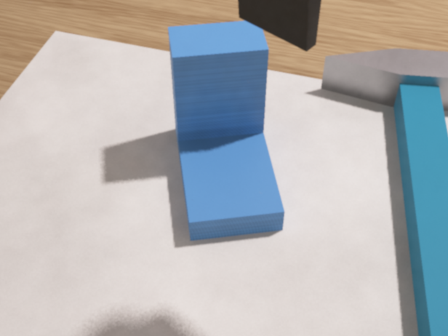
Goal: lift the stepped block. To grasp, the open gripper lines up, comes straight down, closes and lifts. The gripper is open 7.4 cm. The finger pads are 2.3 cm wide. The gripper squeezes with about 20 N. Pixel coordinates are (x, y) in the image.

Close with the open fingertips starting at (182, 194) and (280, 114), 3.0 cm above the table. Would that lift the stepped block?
No
